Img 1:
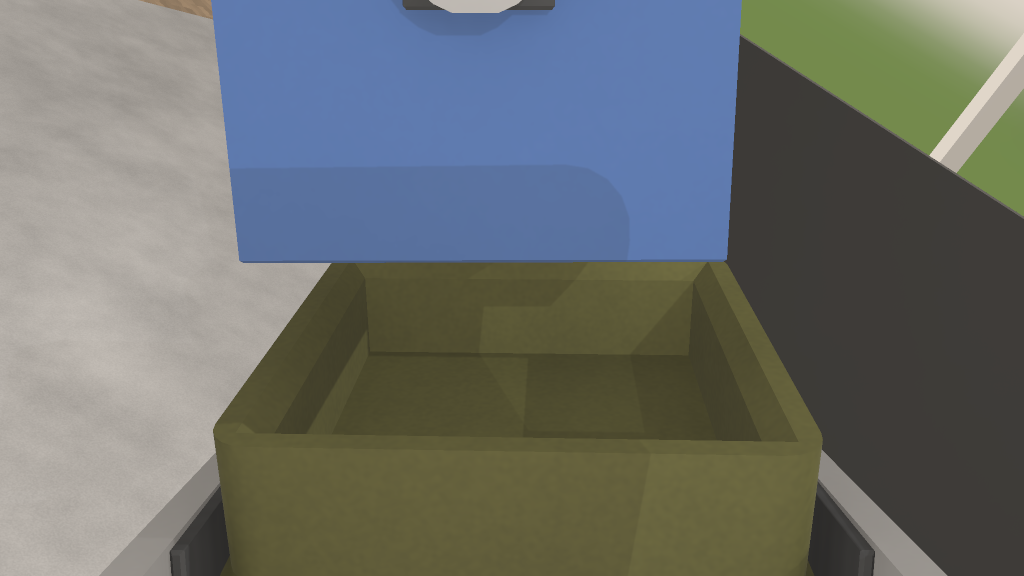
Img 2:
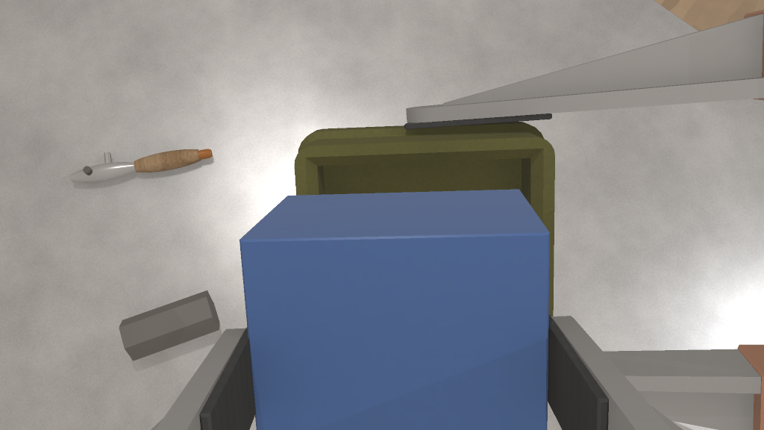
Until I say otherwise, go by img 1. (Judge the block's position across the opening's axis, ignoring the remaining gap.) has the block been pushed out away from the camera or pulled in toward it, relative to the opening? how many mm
pushed out away from the camera, 5 mm

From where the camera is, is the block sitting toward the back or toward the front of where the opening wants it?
back

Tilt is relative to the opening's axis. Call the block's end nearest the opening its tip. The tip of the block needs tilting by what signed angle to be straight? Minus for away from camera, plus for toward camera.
-3°

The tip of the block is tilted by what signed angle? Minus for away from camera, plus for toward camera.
+3°

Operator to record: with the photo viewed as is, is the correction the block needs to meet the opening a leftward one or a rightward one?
Rightward
